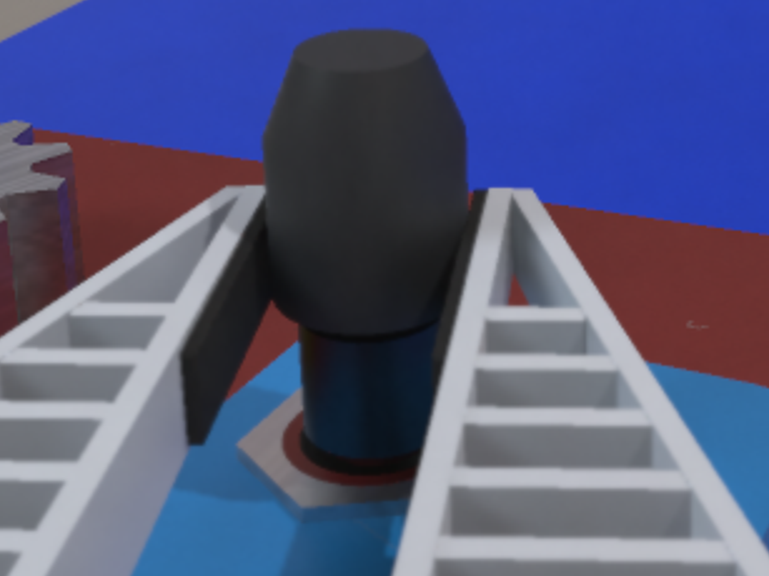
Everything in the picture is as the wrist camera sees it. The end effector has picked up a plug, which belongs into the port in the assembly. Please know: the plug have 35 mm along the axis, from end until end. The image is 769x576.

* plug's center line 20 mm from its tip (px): (368, 219)
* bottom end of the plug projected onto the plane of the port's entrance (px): (379, 455)
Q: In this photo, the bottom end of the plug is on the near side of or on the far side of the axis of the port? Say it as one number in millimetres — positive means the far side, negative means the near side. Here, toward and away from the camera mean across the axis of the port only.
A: -3.5
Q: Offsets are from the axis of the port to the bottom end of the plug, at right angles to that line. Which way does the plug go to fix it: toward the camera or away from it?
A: Away from the camera, 3.5 mm.
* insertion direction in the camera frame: [0.00, 0.96, 0.29]
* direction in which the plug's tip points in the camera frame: [0.00, 0.96, 0.29]
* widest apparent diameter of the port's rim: 153 px
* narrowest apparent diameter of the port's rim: 81 px
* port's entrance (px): (375, 433)
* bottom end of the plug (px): (378, 437)
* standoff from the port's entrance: 1.7 mm
